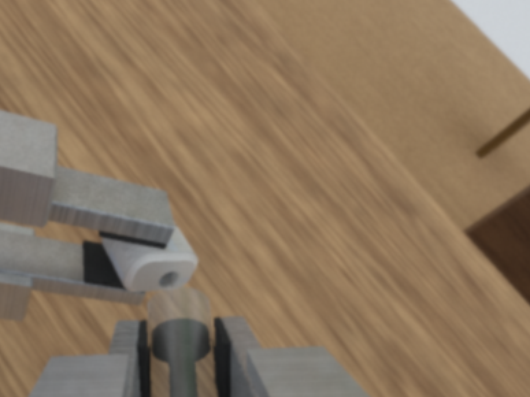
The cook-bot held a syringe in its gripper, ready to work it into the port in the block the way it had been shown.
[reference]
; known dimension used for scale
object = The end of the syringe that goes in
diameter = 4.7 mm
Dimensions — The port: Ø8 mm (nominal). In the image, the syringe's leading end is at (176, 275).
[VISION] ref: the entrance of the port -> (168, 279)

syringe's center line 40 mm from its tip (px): (182, 376)
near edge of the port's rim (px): (165, 274)
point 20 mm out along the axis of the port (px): (193, 321)
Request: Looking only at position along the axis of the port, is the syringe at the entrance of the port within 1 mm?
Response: yes
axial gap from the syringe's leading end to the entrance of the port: 1 mm
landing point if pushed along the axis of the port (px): (175, 273)
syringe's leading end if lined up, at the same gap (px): (169, 281)
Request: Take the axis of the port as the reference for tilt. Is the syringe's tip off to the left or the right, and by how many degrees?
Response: The right, 21.4°
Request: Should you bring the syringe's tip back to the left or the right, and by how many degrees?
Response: The left, 21.4°
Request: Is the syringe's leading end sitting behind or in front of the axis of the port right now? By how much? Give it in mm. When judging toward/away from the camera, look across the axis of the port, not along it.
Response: in front, 1 mm
